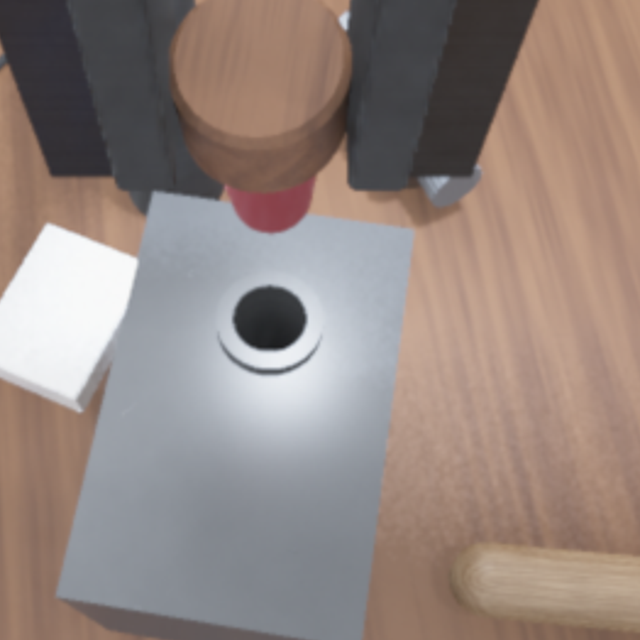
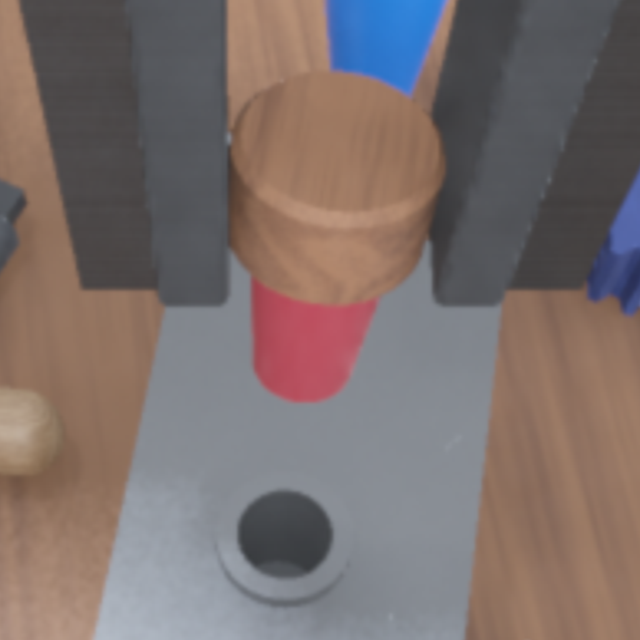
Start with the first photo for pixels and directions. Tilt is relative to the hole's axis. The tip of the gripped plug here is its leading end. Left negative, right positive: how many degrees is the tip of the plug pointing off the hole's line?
3°
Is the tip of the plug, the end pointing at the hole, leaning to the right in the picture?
Yes
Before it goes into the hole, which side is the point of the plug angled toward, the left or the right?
It's angled toward the right.
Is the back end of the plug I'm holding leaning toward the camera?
Yes.
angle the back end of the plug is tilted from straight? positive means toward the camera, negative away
+9°
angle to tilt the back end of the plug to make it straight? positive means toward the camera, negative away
-9°
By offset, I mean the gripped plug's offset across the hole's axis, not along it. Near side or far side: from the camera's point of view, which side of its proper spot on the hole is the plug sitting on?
Near side
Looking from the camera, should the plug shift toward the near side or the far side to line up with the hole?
Far side
